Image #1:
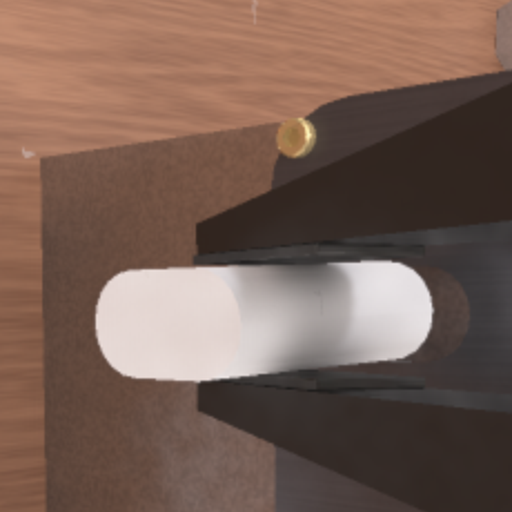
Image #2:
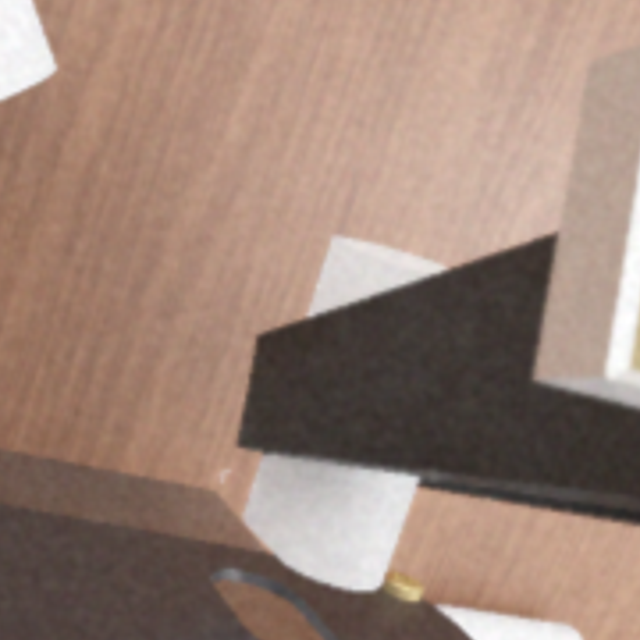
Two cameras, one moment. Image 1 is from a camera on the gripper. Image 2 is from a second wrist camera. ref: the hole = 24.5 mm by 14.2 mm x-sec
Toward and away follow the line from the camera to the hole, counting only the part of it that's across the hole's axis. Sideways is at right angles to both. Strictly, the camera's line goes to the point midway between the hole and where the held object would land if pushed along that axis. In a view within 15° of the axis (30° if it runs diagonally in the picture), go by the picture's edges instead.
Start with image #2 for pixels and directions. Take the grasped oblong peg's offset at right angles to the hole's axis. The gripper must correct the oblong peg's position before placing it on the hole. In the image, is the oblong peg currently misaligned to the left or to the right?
To the right
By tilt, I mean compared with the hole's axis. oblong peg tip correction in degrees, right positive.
-2.5
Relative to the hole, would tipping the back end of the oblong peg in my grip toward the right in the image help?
Yes
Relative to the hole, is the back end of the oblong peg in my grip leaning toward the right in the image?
No
